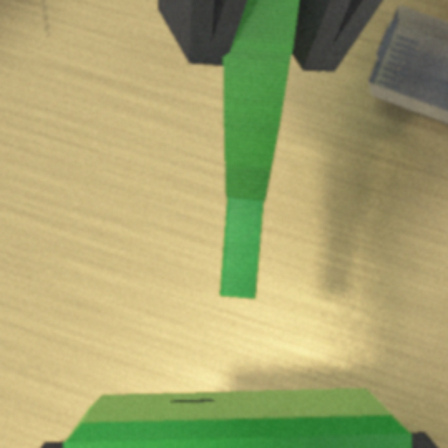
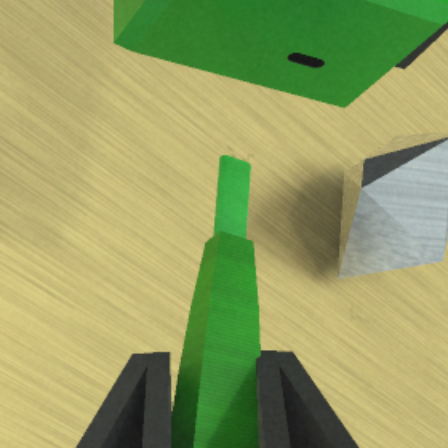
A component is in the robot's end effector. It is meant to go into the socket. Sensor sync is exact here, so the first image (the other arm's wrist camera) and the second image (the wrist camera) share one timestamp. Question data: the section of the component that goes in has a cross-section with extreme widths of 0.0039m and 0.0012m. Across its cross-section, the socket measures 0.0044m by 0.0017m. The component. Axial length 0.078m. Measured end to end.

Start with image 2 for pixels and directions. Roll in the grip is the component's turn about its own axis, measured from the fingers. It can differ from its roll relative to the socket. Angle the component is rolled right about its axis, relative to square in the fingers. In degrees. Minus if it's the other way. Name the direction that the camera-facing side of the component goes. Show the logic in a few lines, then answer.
Across its leading end, its midline runs from (220, 155) to (250, 166)
Square in the fingers, that would run from (218, 159) to (252, 162)
So it's rolled about 28° right
Final answer: +28
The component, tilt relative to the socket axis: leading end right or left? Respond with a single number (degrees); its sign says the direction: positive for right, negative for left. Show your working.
Leading end at (235, 161)
30 mm back along its center line: (216, 417)
If it were straight, that would be at (242, 422)
The difference has a component of 25.3 px left
At about 9.76 px/mm, that's 25.3 / 9.76 = 2.6 mm
Its rear end leans asin(2.6 / 30) = 5° that way, so its leading end points right
Final answer: +5
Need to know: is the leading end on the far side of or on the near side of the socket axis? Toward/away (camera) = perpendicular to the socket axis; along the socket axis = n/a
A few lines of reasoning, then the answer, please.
Image 2: leading end at (235, 161), socket at (306, 60)
Image 1: leading end at (237, 297), socket at (192, 400)
Let g be the gap along the axis, d the offset away from image 2's camera, and s the offset to the right in image 2
s ≈ -8.2 mm
In image 2 it looks 10.2 mm out along the axis: 0.85 g + 0.53 d + 0.02 s = 10.2
In image 1 it looks 10.5 mm out along the axis: 0.99 g + 0.12 d - 0.07 s = 10.5
Solving: g = 9.5 mm, d = 4.3 mm
Final answer: Far side
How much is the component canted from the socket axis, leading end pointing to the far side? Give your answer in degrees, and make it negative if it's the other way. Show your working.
If it were straight, the component would be seen about 62° from end-on
It's seen about 59° from end-on
Its rear end leans 62 - 59 = 3° to the near side, so its leading end points to the far side
Final answer: +3
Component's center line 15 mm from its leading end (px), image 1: (249, 148)
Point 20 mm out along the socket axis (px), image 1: (186, 191)
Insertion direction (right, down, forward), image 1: [0.02, 0.98, 0.18]
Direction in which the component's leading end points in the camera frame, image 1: [-0.09, 0.98, 0.18]
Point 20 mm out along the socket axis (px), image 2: (314, 228)
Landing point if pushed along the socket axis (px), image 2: (233, 85)
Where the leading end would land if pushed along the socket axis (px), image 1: (239, 389)
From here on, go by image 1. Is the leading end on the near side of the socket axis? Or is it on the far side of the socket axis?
Far side
